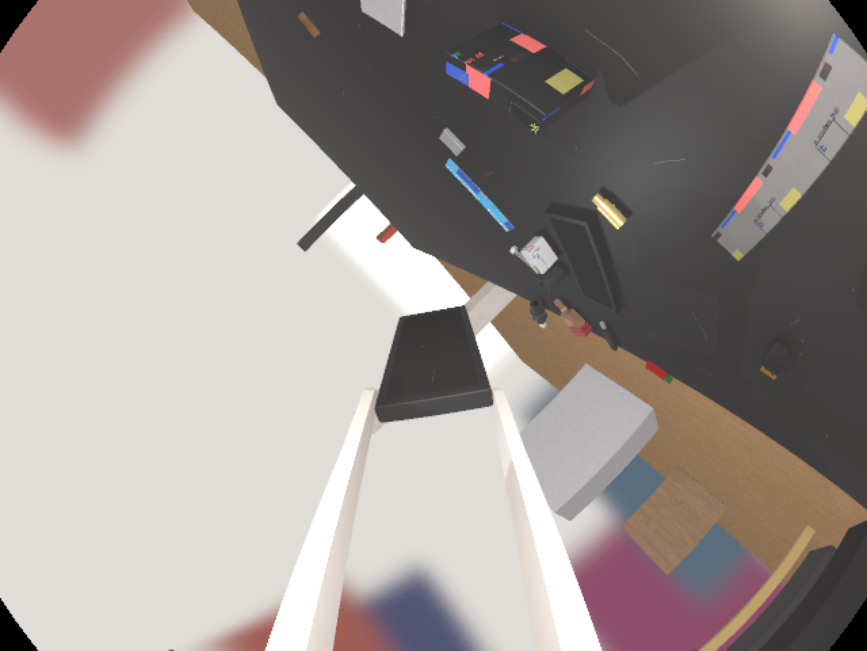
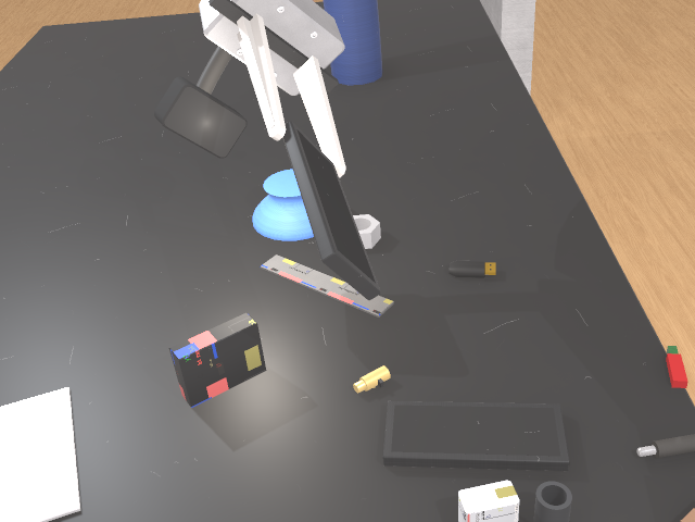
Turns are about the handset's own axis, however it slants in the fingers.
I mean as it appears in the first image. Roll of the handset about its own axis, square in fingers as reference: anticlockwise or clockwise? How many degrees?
Anticlockwise, 11 deg
